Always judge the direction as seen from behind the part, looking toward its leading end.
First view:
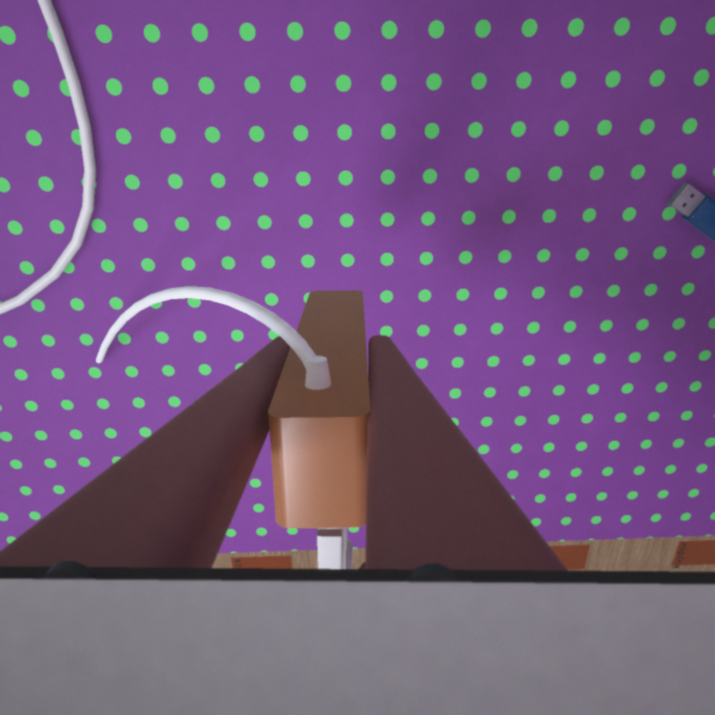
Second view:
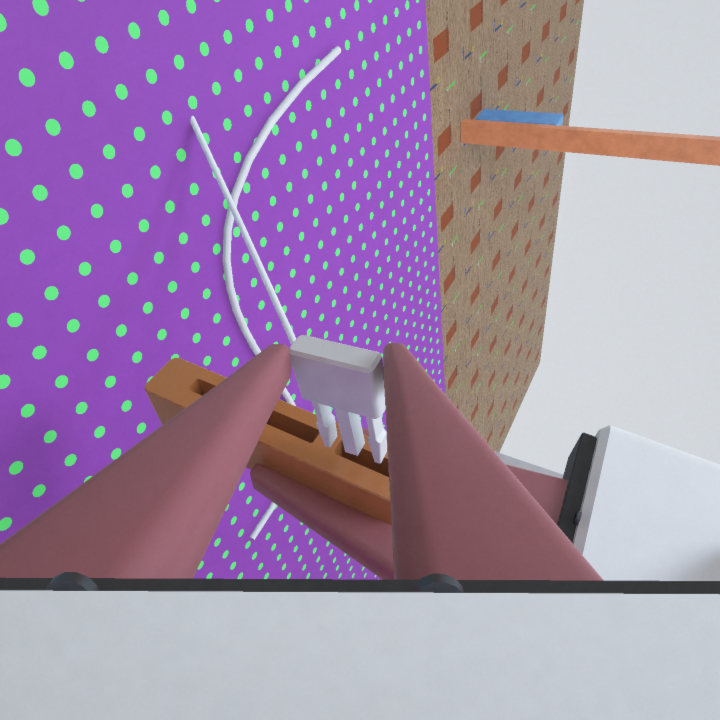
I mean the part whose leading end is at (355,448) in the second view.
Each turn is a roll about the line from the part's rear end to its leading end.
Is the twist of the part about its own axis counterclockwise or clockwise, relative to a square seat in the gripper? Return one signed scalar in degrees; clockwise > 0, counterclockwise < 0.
+25
